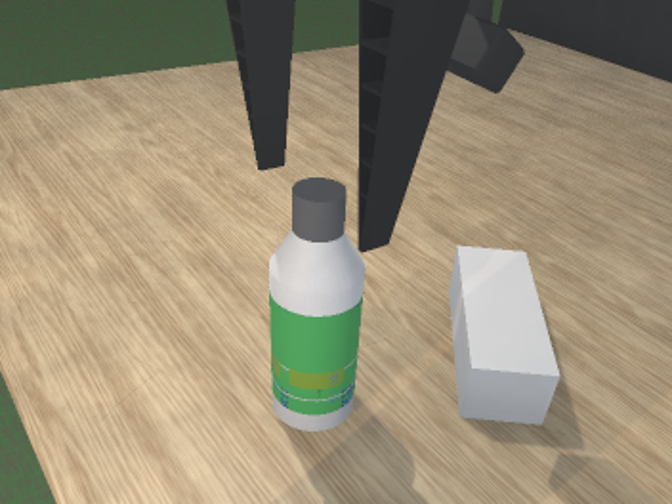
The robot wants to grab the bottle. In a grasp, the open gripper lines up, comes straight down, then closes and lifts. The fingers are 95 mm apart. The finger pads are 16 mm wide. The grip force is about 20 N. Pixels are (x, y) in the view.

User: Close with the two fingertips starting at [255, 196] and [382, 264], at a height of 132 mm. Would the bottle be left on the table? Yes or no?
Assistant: No
